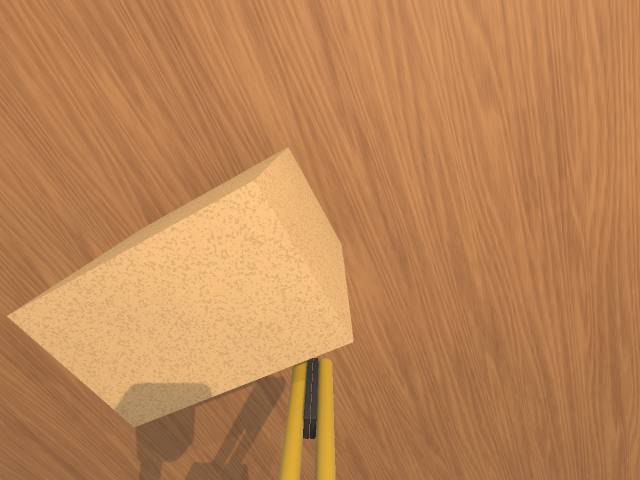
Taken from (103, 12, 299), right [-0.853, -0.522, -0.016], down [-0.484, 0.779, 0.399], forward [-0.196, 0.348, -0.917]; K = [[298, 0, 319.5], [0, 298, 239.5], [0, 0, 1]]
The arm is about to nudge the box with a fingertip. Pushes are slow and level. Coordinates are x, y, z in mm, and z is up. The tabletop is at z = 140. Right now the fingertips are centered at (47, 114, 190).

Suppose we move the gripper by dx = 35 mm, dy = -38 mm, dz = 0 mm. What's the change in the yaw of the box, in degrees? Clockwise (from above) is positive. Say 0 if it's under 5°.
-22

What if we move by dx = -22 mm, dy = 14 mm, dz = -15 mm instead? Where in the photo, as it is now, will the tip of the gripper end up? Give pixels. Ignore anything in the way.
(333, 376)

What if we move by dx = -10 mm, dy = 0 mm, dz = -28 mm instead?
(328, 335)

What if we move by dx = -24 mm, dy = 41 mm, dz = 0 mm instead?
(312, 430)

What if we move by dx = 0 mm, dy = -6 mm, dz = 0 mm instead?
(319, 359)

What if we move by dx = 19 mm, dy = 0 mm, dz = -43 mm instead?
(289, 300)

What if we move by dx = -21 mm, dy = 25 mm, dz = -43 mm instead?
(323, 352)
